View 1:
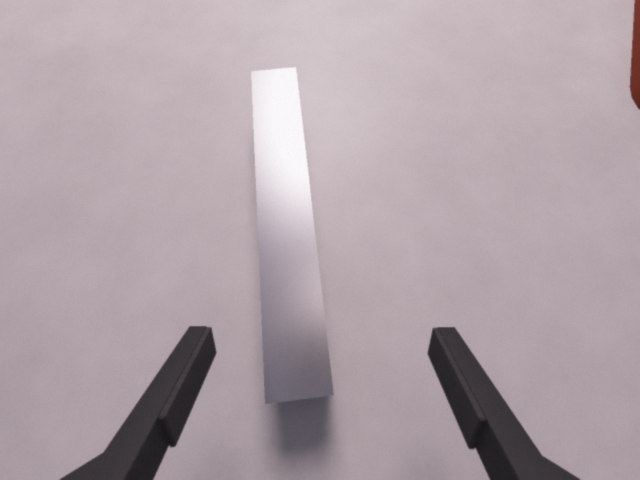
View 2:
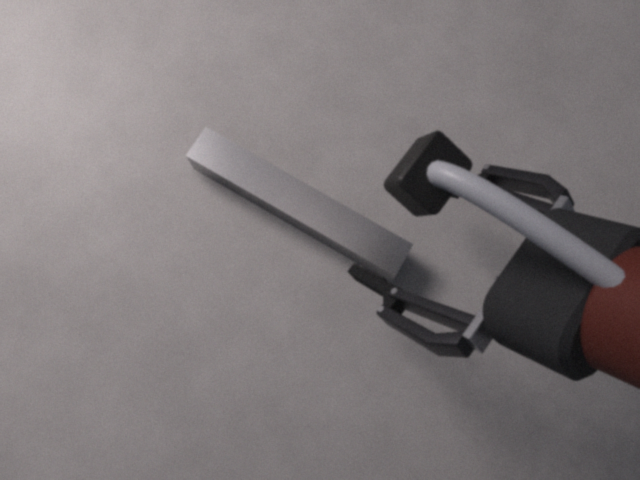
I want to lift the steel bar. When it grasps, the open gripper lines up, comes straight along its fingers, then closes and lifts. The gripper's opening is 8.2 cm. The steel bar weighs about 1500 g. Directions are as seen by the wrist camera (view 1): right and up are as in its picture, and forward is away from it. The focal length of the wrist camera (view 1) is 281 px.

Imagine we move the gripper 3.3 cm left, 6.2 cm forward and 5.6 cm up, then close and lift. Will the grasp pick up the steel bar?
Yes

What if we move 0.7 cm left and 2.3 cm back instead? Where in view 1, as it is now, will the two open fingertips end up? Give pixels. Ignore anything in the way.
[164, 366] and [436, 367]

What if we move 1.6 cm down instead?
[214, 381] and [429, 382]

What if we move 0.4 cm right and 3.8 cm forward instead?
[249, 313] and [408, 314]

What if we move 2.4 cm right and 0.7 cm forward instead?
[279, 333] and [481, 334]
